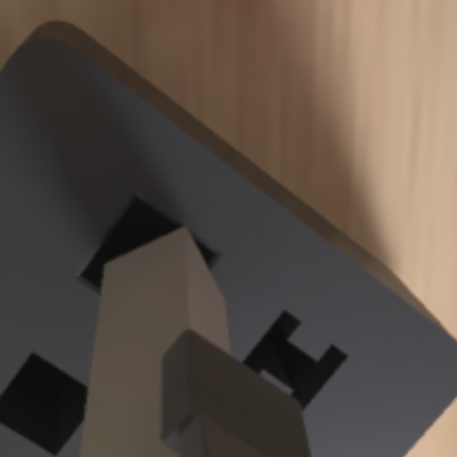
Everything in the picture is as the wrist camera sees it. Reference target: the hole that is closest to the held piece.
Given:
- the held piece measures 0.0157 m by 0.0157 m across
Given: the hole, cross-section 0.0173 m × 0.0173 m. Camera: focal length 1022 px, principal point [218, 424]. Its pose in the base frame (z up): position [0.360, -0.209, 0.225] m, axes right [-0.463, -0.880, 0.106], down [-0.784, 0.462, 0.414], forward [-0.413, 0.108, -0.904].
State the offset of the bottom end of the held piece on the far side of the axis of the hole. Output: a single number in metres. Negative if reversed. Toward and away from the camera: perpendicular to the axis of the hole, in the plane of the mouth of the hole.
0.003
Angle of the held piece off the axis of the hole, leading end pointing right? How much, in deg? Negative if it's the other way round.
5
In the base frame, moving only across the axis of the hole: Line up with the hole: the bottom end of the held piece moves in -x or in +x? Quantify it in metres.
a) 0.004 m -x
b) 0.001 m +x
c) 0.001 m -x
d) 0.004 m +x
d
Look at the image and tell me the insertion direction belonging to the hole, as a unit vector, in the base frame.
[0.00, 0.00, -1.00]
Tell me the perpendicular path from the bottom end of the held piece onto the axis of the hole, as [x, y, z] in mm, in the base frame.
[3.6, 1.4, 0.0]
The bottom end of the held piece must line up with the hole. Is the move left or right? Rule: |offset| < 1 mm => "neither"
Left
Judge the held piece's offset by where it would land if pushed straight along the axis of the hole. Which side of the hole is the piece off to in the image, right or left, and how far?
Right, 2 mm
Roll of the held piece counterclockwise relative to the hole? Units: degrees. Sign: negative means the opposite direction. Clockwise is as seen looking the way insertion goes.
-26
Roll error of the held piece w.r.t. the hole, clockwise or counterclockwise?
Clockwise
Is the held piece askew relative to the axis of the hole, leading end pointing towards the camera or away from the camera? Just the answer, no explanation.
Towards
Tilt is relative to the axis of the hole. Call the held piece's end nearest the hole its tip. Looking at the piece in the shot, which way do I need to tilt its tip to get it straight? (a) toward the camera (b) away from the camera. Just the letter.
b
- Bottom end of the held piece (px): [165, 282]
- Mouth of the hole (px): [148, 265]
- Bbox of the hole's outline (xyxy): [79, 196, 216, 330]
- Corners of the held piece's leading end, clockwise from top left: [104, 264], [185, 226], [225, 300], [146, 335]
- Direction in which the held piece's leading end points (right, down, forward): [-0.04, -0.54, 0.84]
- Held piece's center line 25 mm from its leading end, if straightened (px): [175, 329]
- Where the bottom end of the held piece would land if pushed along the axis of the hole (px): [165, 279]
